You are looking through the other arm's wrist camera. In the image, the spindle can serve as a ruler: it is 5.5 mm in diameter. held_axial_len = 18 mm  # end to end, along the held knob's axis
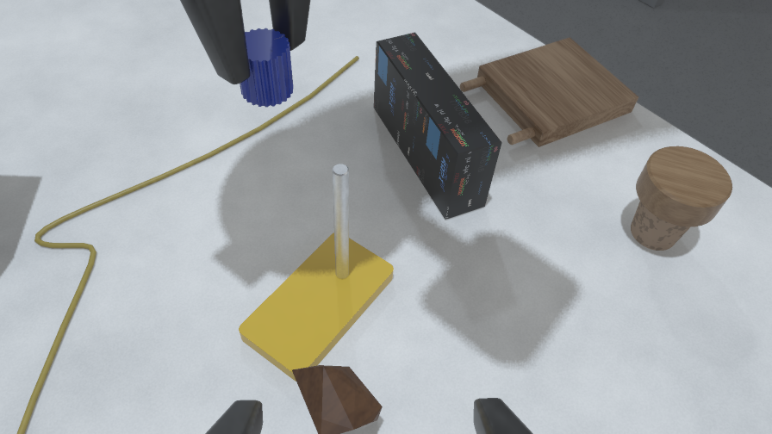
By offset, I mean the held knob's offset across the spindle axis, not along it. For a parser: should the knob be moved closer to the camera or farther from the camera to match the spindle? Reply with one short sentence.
It should be moved closer to the camera.

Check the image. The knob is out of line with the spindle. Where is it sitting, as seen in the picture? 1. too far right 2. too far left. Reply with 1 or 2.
2
